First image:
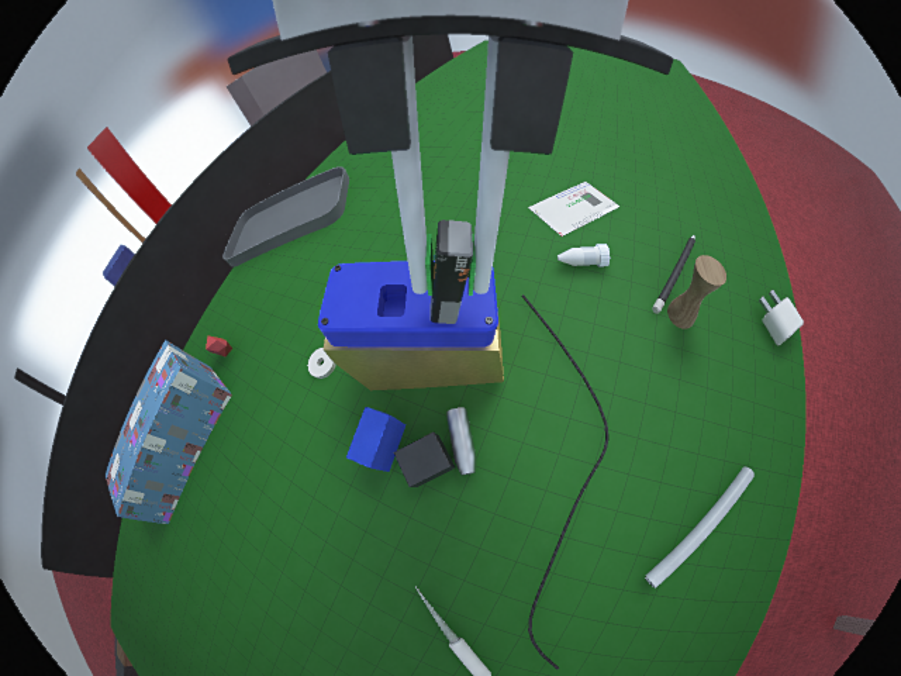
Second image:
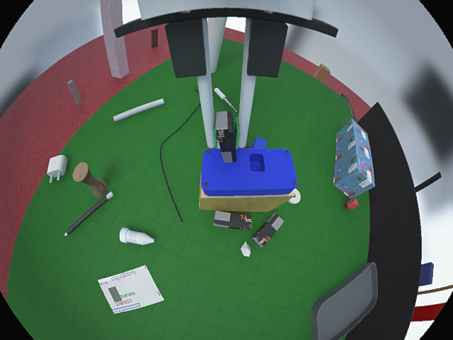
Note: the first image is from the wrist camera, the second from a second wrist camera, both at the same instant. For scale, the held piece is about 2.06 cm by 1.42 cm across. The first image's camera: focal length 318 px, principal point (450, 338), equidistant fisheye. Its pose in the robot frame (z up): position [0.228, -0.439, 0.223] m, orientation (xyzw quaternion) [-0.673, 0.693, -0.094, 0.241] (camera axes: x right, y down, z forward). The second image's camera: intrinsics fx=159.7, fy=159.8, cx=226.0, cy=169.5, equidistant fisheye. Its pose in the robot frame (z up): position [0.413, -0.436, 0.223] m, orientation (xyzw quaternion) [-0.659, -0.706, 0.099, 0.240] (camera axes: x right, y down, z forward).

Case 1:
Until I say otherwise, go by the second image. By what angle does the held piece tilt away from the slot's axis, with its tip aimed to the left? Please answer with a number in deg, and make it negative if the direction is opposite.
-5.9

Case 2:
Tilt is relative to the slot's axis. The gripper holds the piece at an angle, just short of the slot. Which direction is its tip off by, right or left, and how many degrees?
Right, 5.9 degrees

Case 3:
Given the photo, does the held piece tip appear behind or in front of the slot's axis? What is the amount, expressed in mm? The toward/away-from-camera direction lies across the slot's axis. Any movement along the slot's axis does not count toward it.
behind, 1.4 mm

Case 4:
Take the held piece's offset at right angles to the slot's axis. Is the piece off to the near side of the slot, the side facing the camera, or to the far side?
far

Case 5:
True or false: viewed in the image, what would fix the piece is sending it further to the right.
True

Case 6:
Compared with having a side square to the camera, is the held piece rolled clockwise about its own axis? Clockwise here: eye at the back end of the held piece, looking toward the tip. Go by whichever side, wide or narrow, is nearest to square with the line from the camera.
yes

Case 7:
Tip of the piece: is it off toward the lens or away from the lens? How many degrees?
Away from the lens, 1.7°

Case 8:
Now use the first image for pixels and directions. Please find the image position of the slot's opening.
(392, 300)

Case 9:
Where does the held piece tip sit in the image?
(443, 307)

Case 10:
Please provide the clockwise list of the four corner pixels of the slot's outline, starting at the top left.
(380, 284), (407, 284), (404, 316), (376, 317)

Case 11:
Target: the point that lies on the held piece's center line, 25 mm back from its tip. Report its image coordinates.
(448, 278)

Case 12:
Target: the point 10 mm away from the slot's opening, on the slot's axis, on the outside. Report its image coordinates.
(389, 289)

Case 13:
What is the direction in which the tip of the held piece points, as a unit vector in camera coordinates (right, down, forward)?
[-0.11, 0.47, 0.88]

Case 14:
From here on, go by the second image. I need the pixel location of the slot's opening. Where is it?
(257, 162)

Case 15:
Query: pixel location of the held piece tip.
(229, 154)

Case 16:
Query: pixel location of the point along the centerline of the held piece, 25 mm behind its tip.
(227, 140)

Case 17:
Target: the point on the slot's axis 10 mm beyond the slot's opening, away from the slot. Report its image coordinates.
(258, 157)

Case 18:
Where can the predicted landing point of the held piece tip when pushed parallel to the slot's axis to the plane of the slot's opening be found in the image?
(229, 156)

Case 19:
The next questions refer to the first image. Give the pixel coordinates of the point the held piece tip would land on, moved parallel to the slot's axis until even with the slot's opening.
(443, 311)

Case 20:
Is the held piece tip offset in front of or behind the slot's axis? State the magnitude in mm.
in front, 12.8 mm

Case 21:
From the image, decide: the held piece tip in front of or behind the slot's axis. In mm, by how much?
in front, 12.8 mm
